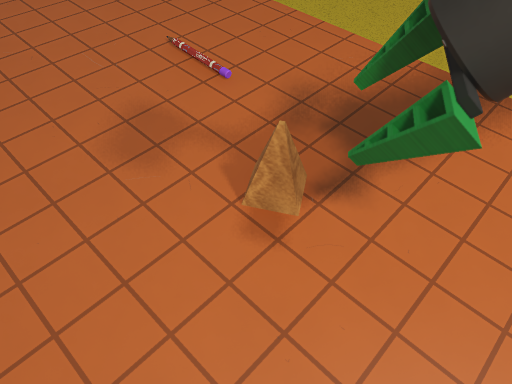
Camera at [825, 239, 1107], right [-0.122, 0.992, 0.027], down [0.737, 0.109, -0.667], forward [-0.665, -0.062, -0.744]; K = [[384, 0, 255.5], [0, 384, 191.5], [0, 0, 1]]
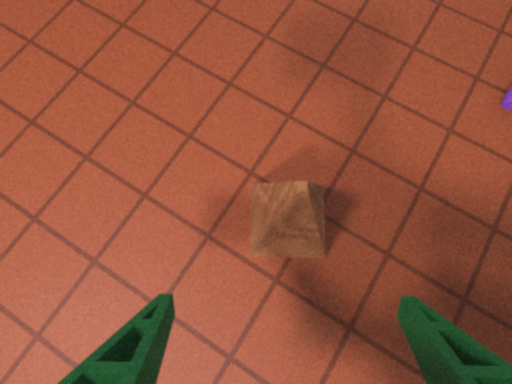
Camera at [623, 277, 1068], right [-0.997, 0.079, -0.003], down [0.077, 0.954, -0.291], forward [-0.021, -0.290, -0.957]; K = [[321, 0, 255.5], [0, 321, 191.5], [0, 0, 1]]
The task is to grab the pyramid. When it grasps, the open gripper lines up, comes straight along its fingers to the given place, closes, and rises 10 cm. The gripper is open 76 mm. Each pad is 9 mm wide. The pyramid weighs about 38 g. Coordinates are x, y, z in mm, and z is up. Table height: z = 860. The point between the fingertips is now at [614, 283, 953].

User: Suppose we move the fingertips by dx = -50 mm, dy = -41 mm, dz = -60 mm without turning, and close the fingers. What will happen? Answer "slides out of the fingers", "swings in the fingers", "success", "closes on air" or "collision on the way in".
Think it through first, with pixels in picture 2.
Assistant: Open fingertips: [289, 215] and [426, 216]
Their height above the table: 33 mm
Way in: a finger hits the pyramid at [292, 219].
Answer: collision on the way in
